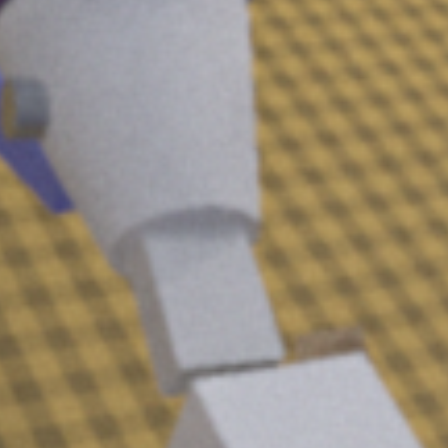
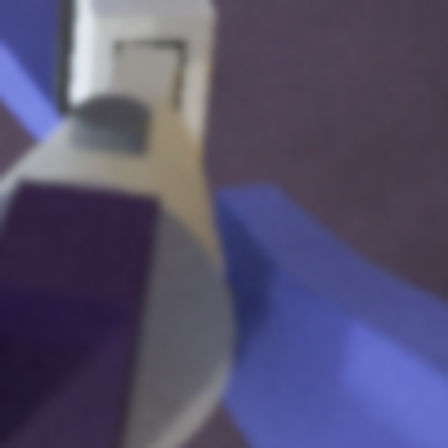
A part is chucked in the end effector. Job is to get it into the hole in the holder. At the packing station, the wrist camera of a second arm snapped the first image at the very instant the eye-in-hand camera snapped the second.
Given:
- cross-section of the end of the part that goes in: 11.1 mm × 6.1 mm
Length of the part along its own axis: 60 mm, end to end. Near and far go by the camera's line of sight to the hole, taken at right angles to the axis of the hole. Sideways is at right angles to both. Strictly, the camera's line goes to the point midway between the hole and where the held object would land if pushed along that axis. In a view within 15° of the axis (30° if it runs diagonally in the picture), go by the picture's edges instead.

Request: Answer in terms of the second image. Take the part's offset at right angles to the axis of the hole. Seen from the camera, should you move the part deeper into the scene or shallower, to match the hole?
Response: Deeper
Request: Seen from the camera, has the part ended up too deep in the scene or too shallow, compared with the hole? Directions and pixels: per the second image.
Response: Too shallow
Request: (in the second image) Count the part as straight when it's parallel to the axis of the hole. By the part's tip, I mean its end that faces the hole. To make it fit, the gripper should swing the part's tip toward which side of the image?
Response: Left
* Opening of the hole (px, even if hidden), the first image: (259, 410)
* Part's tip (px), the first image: (223, 378)
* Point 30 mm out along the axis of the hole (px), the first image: (148, 204)
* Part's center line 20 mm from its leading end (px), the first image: (174, 211)
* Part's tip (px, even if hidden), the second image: (147, 90)
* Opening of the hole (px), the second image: (146, 94)
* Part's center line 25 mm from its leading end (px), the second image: (110, 213)
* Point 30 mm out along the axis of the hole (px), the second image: (177, 224)
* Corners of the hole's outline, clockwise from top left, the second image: (119, 43), (182, 43), (172, 143), (111, 142)
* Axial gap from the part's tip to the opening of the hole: 4.2 mm
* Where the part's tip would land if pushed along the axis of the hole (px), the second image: (143, 74)
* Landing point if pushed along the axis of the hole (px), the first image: (240, 410)
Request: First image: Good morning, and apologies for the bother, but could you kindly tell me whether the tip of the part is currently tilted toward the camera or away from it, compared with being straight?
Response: Away
